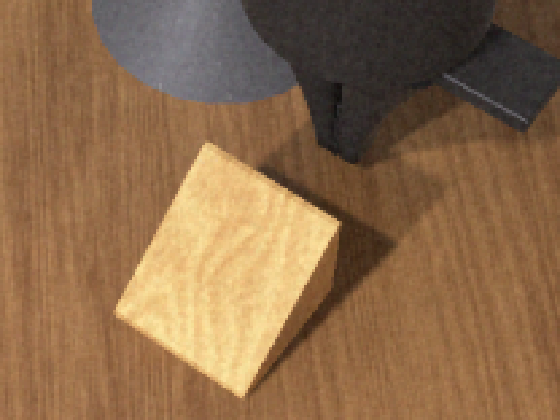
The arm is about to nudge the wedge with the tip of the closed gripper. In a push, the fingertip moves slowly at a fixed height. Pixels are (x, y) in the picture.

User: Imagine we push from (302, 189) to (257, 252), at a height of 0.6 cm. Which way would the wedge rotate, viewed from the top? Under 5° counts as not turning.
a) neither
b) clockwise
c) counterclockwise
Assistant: a
